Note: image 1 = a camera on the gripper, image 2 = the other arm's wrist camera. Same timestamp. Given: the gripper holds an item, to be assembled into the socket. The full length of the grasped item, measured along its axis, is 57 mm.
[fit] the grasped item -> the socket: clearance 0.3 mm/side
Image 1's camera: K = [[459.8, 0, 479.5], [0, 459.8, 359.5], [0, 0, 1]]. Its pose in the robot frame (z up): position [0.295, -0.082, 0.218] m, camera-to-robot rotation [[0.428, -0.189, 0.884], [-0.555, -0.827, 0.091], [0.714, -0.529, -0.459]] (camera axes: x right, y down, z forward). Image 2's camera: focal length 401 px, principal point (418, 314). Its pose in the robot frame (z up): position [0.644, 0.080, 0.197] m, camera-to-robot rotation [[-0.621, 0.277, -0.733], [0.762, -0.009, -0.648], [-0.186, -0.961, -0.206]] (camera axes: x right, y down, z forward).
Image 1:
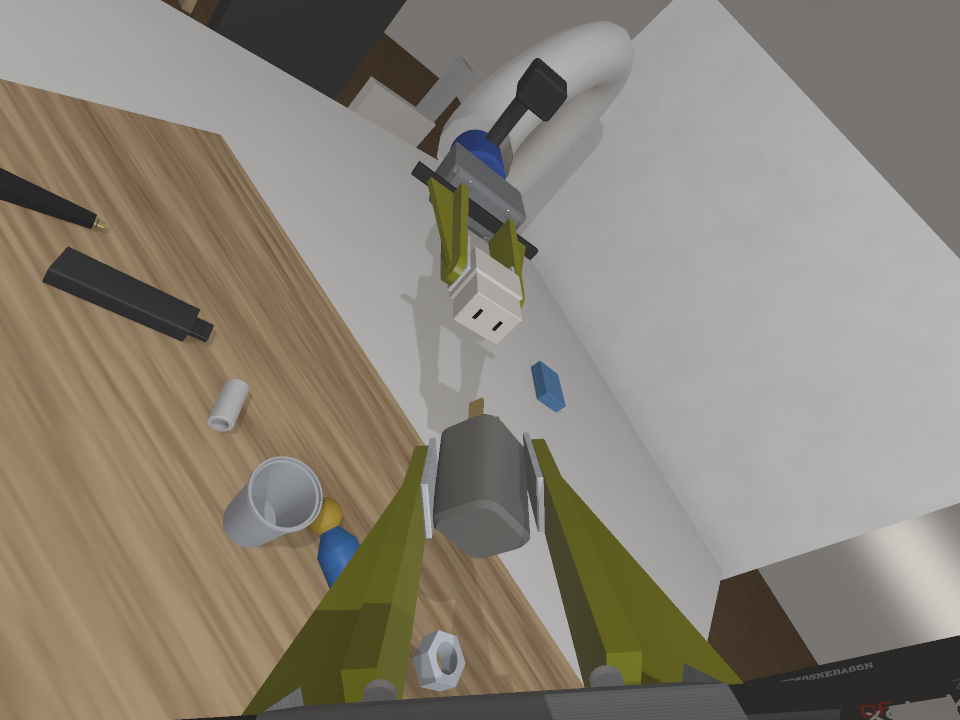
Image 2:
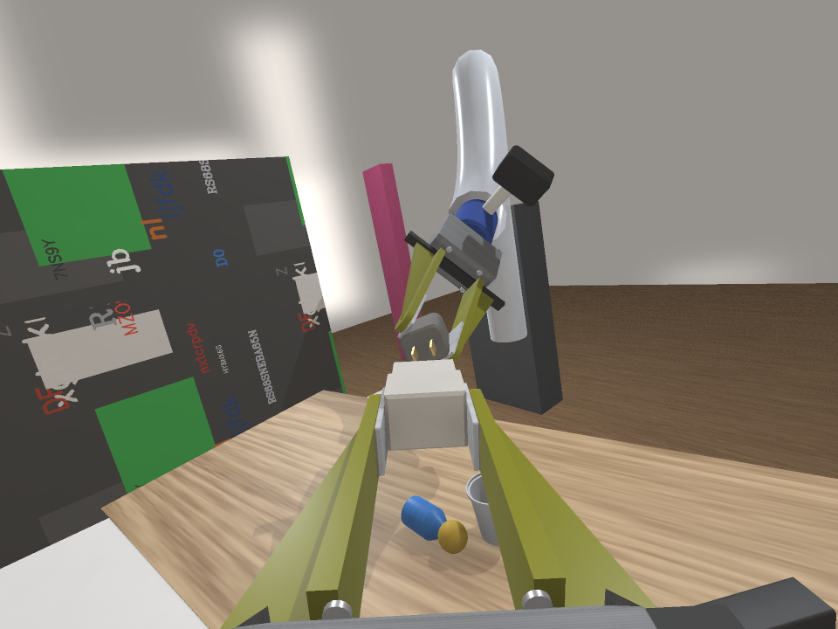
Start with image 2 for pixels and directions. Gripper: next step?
Tilt the item's tail end 4° left, pivoting on its tip. Twist it 20° counterclockwise, as seen from its tail end. Shift the item 5.7 mm closer to the camera. Then guide it straight in.

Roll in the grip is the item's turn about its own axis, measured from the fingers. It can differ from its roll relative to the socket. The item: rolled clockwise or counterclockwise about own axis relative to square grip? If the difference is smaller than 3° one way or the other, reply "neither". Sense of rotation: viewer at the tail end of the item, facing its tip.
counterclockwise
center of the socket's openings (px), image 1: (487, 320)
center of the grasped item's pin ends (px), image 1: (484, 409)
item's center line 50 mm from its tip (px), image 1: (481, 516)
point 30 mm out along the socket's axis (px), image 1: (490, 359)
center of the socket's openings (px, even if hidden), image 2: (424, 380)
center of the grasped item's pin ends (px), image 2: (423, 355)
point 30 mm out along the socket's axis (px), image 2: (423, 360)
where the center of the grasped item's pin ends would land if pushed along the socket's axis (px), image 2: (425, 391)
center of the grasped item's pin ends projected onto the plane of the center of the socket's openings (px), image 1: (480, 327)

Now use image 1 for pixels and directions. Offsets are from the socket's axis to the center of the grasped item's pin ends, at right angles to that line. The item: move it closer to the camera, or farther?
Closer
